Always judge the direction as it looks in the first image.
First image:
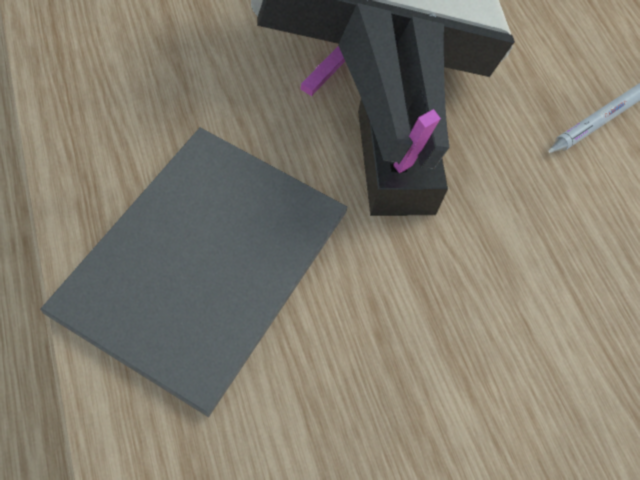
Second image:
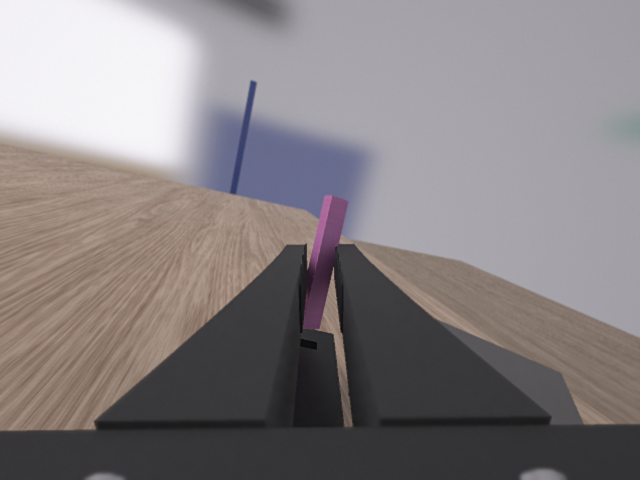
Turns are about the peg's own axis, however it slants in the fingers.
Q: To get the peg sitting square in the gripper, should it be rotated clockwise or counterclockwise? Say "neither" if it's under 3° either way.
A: clockwise
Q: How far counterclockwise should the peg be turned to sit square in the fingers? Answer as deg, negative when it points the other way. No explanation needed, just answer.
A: -34
